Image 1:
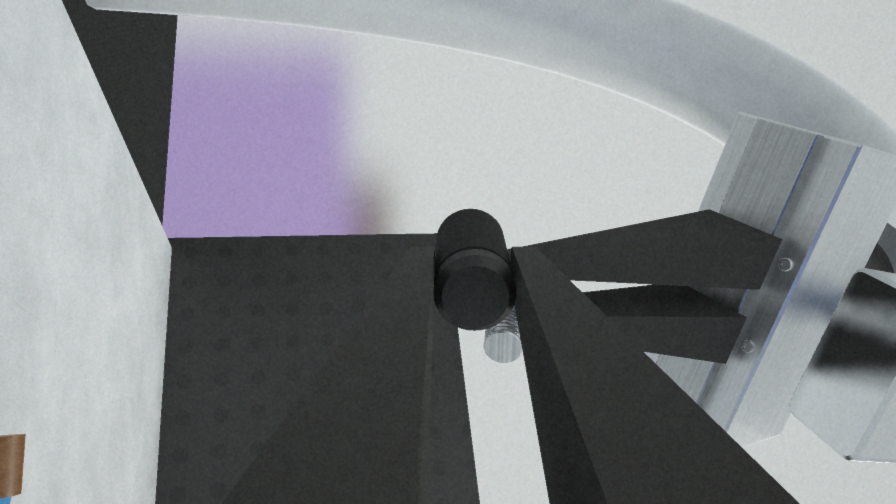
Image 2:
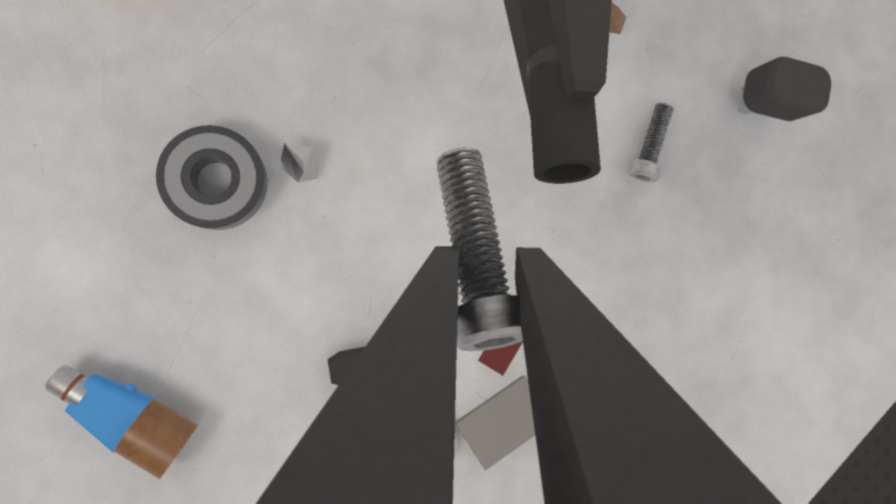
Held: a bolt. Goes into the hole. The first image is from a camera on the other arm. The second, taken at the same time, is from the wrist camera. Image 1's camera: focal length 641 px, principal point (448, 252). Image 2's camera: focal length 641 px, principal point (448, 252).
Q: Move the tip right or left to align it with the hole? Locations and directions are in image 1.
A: Left
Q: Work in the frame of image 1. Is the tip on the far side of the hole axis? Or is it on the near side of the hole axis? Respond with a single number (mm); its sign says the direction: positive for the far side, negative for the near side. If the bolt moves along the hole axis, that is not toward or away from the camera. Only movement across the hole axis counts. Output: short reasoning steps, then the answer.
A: Image 1: tip at (503, 347), hole at (470, 241)
Image 2: tip at (458, 157), hole at (567, 172)
Let g be the gap along the axis, d the offset away from image 1's camera, and s the offset to the right in image 1
s ≈ 4.4 mm
In image 1 it looks -26.9 mm out along the axis: 0.35 g - 0.94 d + 0.04 s = -26.9
In image 2 it looks -5.2 mm out along the axis: 0.94 g - 0.19 d - 0.28 s = -5.2
Solving: g = 1.7 mm, d = 29.4 mm
So: +29.4
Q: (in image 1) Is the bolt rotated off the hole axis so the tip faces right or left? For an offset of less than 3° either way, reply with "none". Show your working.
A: Tip at (503, 347)
10 mm back along its center line: (505, 325)
If it were straight, that would be at (500, 328)
The difference has a component of 5.4 px right
At about 3.85 px/mm, that's 5.4 / 3.85 = 1.4 mm
Its back end leans asin(1.4 / 10) = 8° that way, so its tip points left
So: Left
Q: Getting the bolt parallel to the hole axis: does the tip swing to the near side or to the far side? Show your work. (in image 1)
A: Tip at (503, 347)
10 mm back along its center line: (505, 325)
If it were straight, that would be at (500, 328)
The difference has a component of 3.3 px to the near side
At about 3.42 px/mm, that's 3.3 / 3.42 = 1.0 mm
Its back end leans asin(1.0 / 10) = 6° that way, so its tip points to the far side
So: Near side
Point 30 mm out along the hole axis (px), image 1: (466, 203)
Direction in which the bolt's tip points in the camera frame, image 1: [-0.12, 0.46, -0.88]
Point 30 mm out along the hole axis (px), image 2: (576, 299)
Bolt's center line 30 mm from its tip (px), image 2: (485, 294)
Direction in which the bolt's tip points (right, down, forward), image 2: [-0.17, -0.93, 0.32]
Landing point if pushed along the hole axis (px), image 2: (458, 149)
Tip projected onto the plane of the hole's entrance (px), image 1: (503, 351)
